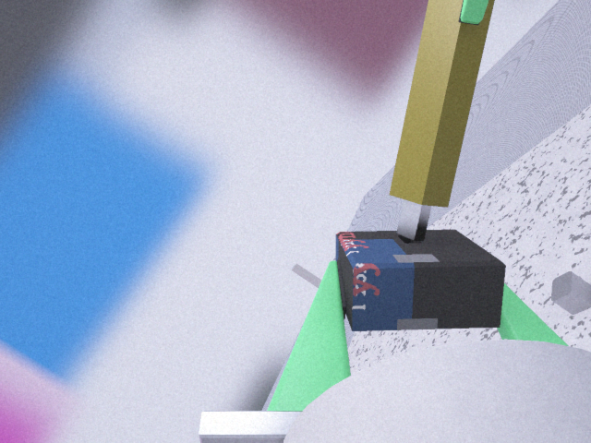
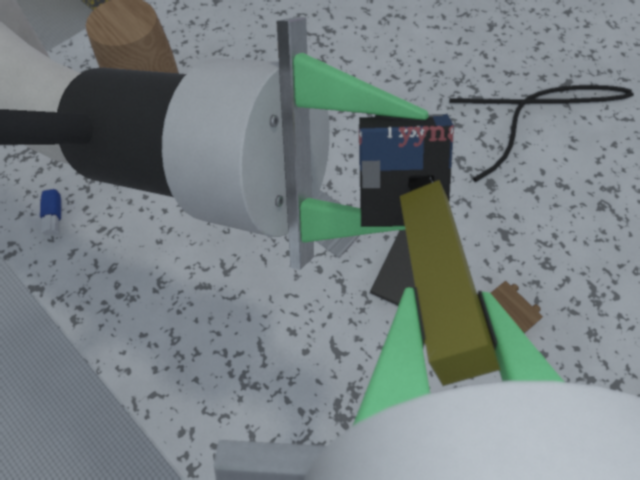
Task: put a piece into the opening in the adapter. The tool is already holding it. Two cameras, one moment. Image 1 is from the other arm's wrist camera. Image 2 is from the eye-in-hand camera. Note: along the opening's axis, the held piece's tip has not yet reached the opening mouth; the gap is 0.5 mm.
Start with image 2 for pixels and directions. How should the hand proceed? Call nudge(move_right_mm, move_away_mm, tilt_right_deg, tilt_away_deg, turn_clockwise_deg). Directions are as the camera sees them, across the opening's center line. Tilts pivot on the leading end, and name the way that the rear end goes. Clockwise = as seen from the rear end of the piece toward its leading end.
nudge(0.3, -0.1, 0, -10, 24)
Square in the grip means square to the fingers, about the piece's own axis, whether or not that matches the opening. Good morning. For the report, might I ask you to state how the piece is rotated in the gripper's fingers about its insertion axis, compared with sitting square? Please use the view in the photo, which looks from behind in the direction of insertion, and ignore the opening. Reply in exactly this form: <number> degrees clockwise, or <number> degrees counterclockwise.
30 degrees counterclockwise
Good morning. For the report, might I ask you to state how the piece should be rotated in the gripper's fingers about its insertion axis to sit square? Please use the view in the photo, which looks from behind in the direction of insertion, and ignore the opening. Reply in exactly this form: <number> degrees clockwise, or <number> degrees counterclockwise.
30 degrees clockwise
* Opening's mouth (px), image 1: [409, 238]
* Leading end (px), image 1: [409, 237]
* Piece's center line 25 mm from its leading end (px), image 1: [428, 152]
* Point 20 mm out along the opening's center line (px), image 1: [412, 171]
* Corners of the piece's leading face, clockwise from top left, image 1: [396, 233], [406, 234], [423, 241], [413, 240]
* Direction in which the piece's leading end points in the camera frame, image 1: [-0.16, 0.97, 0.19]
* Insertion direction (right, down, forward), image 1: [0.01, 0.97, 0.24]
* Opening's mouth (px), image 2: [421, 181]
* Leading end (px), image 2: [420, 182]
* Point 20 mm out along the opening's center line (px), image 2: [426, 203]
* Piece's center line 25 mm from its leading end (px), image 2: [430, 222]
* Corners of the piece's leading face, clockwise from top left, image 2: [408, 183], [428, 174], [432, 182], [412, 190]
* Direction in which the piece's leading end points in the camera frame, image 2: [0.05, -0.60, 0.80]
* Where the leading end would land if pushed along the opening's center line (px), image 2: [420, 182]
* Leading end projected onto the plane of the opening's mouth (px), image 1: [409, 239]
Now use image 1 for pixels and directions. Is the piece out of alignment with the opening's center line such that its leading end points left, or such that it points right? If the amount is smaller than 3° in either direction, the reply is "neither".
Left
